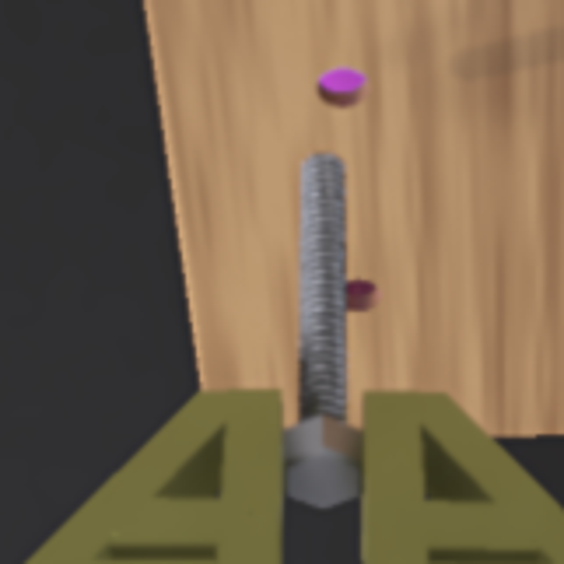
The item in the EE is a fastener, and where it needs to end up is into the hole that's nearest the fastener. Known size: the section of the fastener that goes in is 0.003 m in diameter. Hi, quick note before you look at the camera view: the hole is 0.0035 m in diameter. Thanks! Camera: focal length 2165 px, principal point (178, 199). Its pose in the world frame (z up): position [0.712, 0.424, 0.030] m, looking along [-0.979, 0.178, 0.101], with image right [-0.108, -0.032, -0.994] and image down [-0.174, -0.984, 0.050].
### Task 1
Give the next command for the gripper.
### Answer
Move the fastener 1.4 mm right and 0.8 mm toward the camera. Then slide it straight in.

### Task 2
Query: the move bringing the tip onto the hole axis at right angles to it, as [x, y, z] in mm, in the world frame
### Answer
[0.6, 0.4, -1.4]

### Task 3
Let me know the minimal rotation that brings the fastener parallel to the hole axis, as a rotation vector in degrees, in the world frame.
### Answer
[1, 0, -1]

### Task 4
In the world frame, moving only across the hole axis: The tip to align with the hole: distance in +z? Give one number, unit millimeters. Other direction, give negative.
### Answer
-1.4
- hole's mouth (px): (342, 88)
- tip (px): (323, 167)
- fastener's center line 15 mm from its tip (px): (323, 330)
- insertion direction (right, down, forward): [0.04, -0.68, 0.73]
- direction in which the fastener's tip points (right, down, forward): [0.05, -0.67, 0.74]
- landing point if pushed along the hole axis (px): (322, 97)
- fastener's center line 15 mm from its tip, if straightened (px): (325, 332)
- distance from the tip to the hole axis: 1.6 mm
